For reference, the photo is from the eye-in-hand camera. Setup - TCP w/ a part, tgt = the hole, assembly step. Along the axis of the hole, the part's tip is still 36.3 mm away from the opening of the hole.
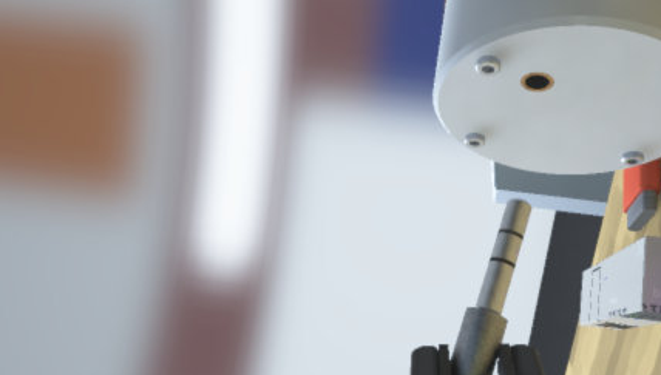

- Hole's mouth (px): (537, 82)
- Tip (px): (520, 202)
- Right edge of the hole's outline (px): (549, 82)
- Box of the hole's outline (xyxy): [524, 74, 549, 89]
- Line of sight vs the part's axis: 67 degrees
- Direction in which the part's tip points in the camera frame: [0.32, -0.89, 0.32]
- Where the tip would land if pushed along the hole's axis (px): (529, 81)

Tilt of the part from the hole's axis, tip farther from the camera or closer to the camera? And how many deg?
1 degree closer

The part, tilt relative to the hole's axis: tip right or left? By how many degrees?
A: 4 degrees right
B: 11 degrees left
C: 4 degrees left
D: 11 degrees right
D

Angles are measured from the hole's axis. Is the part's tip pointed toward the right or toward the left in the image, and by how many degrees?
Toward the right, 11°
